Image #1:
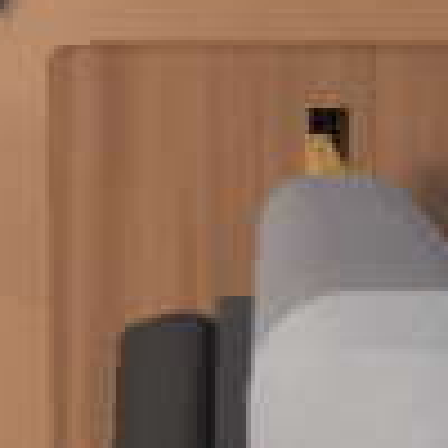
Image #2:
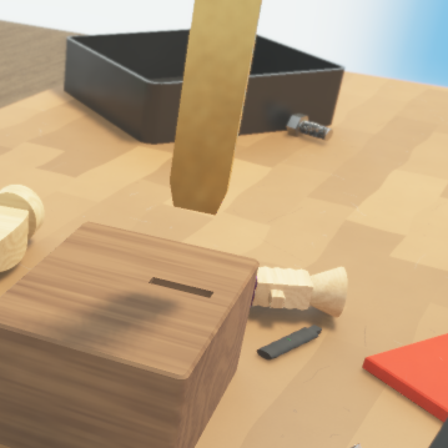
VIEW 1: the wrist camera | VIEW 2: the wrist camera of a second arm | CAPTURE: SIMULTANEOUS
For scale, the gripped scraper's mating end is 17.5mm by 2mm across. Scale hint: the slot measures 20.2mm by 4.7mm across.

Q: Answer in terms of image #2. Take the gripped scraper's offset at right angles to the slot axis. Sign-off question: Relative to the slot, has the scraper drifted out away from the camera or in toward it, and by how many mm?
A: Out away from the camera, 2.3 mm
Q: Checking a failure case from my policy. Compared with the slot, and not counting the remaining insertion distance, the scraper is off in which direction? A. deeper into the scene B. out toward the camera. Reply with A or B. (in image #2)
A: A
